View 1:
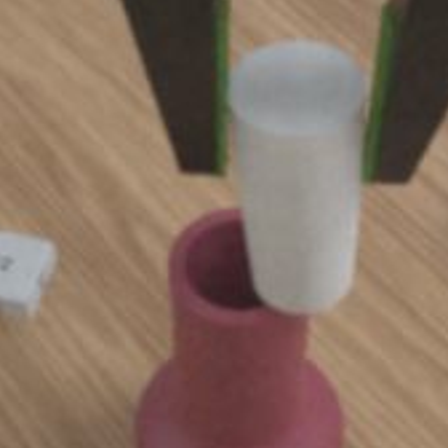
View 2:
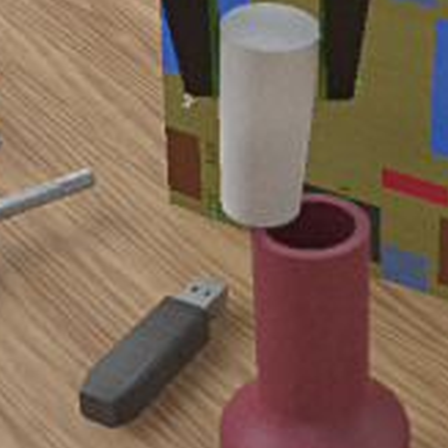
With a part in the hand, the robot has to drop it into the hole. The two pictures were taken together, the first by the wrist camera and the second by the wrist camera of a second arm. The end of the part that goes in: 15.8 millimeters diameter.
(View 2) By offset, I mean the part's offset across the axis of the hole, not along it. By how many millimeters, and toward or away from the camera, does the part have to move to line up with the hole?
3.7 mm toward the camera.
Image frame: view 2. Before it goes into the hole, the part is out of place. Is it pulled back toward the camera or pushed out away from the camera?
Pushed out
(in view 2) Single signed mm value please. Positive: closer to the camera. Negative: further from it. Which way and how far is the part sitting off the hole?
-3.7
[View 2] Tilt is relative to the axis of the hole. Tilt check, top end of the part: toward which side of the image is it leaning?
Right
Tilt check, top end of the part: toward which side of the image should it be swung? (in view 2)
Left
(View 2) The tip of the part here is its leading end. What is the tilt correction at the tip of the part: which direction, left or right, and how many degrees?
Right, 4°
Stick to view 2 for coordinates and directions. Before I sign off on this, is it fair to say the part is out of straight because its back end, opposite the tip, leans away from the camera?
No
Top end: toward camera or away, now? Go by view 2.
toward
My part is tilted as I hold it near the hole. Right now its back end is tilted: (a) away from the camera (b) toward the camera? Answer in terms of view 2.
b
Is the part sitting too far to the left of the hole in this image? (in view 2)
Yes
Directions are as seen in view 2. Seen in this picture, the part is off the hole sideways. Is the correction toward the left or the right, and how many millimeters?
Toward the right, 8.6 mm
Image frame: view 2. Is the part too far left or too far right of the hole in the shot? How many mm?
Left, 8.6 mm
